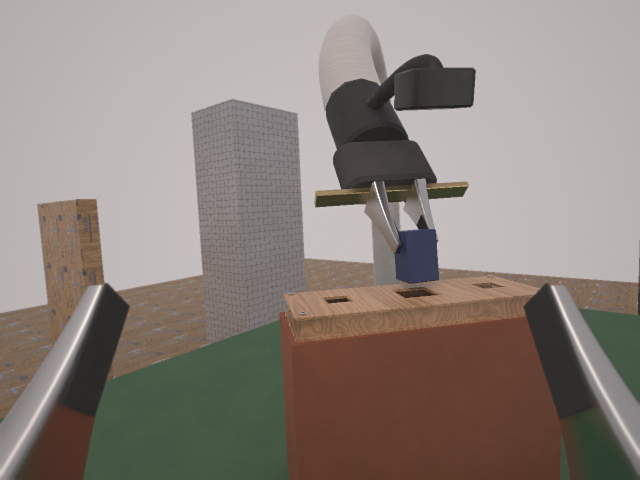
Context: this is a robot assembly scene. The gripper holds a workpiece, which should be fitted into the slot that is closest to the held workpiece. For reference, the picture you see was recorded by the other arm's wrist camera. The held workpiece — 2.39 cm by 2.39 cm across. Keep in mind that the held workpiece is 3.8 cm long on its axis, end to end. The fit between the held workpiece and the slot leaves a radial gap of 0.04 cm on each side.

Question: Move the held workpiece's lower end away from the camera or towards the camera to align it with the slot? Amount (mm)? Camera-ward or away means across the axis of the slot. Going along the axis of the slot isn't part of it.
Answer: Unclear from this view: probably between 18 mm towards and 4 mm towards. A closer look or another angle would help.

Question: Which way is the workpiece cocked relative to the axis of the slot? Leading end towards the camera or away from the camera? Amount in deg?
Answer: Towards, 2°

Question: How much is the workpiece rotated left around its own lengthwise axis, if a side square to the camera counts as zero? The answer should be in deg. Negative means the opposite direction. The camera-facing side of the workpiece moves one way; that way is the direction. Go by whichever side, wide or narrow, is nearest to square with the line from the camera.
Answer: -25

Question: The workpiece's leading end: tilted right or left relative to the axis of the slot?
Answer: Right
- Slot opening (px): (415, 292)
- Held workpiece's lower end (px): (417, 280)
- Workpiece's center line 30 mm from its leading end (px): (414, 240)
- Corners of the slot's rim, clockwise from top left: (392, 290), (423, 287), (439, 294), (406, 297)
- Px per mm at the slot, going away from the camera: 0.3
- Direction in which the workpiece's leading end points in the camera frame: [0.08, 1.00, 0.05]
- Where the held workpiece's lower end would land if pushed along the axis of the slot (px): (417, 287)
